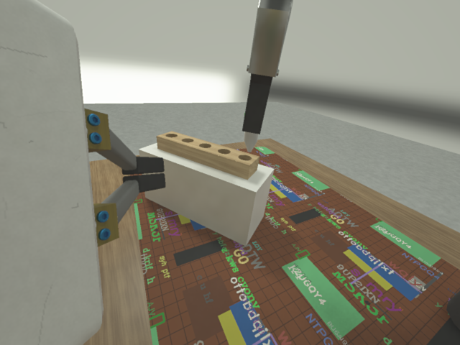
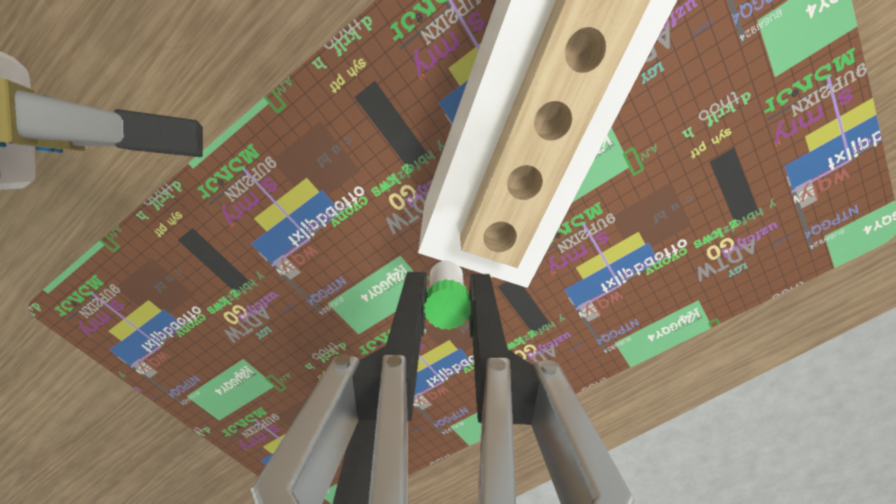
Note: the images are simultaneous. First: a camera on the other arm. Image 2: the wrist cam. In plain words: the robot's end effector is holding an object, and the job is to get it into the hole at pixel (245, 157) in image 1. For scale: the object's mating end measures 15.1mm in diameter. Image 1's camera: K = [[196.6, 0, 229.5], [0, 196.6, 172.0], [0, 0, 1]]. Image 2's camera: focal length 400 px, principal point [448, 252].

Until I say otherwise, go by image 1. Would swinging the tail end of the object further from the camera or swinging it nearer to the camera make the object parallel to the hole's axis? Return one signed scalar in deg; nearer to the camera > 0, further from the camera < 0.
1
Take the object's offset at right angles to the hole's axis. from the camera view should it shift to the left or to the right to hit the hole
to the left
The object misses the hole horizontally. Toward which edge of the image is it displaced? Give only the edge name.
right
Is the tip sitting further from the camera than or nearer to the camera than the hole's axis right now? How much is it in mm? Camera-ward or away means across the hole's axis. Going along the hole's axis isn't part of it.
nearer, 29.4 mm
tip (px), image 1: [249, 151]
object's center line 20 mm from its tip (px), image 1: [251, 134]
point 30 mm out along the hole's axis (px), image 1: [248, 135]
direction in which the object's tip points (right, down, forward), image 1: [-0.06, 0.88, 0.47]
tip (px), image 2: [445, 263]
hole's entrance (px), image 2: [500, 237]
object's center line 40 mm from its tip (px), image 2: [447, 305]
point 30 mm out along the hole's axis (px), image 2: [508, 263]
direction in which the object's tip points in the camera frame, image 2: [-0.03, -0.40, 0.92]
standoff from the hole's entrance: 21.2 mm
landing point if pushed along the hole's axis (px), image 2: [445, 245]
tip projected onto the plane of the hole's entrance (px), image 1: [246, 168]
